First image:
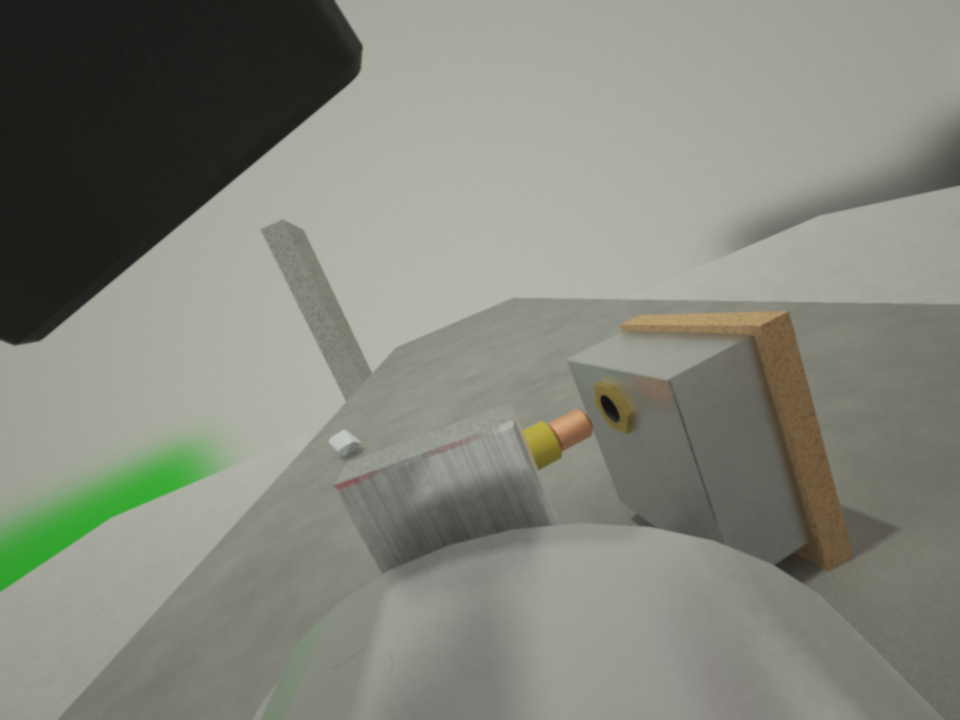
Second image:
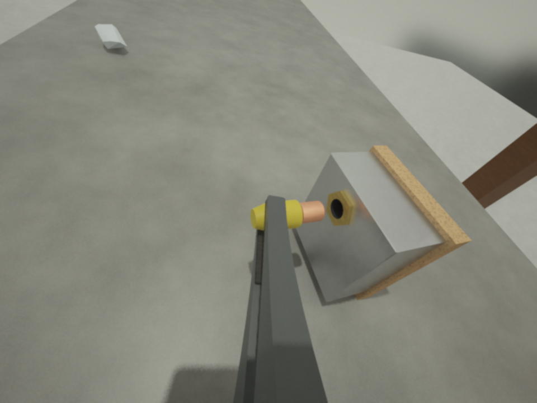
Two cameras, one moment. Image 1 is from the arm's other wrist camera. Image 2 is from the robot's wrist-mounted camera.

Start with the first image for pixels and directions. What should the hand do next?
It's lined up and straight, so guide it straight in.

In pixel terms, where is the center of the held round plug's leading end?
(586, 420)

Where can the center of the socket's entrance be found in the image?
(609, 408)

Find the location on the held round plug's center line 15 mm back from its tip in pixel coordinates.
(548, 441)

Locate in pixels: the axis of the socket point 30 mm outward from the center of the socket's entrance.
(532, 449)

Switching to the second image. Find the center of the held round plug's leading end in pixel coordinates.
(321, 210)

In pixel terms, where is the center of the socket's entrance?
(336, 208)

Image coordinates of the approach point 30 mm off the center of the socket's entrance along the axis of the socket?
(282, 215)

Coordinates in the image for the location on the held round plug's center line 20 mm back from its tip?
(284, 215)

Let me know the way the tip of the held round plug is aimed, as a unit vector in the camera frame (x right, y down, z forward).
[0.94, -0.09, 0.34]

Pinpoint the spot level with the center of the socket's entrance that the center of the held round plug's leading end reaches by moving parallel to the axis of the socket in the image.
(336, 208)

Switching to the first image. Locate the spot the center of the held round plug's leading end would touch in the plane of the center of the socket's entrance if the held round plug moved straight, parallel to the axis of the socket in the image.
(609, 408)
